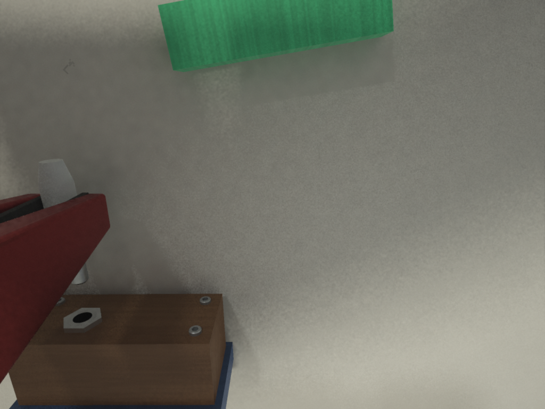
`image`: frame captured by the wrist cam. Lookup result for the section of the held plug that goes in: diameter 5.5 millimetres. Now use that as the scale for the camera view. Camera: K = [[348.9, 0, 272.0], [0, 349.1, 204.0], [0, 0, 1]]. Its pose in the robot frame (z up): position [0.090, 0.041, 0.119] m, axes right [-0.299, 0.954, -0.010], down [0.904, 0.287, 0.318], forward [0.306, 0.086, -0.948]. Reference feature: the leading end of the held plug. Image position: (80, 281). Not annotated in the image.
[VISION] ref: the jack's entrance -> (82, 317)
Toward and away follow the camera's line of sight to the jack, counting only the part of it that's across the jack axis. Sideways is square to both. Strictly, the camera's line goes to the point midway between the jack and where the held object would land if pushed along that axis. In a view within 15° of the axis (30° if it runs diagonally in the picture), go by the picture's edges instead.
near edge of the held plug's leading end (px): (81, 284)
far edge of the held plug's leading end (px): (80, 279)
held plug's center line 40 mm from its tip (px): (52, 166)
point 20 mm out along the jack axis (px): (70, 265)
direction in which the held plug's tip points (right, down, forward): [0.04, 0.95, 0.32]
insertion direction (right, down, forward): [0.01, 0.95, 0.32]
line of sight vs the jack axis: 59°
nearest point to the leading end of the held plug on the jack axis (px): (75, 287)
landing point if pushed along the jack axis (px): (87, 311)

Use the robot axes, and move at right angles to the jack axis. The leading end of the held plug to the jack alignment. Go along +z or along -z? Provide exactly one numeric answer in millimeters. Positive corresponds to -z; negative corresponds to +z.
-3.4

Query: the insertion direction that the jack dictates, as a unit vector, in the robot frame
[0.95, 0.31, 0.00]

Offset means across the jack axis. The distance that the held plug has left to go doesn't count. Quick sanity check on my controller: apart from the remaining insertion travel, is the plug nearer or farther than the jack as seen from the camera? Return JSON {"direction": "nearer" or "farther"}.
{"direction": "farther"}

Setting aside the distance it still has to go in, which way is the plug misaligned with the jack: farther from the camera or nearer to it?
Farther

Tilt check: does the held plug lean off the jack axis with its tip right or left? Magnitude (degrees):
right, 1°

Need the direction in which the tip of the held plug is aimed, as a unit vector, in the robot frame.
[0.94, 0.34, -0.01]
